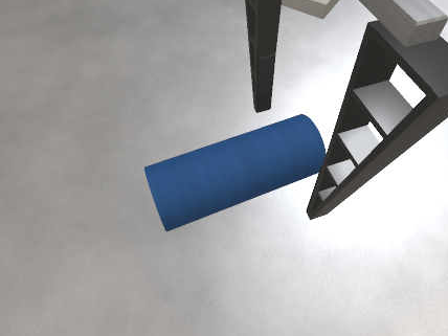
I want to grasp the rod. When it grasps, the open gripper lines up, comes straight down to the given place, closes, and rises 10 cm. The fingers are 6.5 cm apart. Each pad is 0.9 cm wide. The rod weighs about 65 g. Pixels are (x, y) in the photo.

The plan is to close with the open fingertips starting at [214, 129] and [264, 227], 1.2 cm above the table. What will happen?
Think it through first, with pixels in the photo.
Way in: clear.
The fingers overlap it by 2.1 cm from their tips.
Width at the pads: 3.2 cm
Once gripped, the pads press on it head-on.
Weight: about 65 g
Center of mass: [236, 169], 0.1 cm horizontally from the middle of where it's gripped
The pads can hold that.
Answer: It's held firmly, and lifts cleanly.
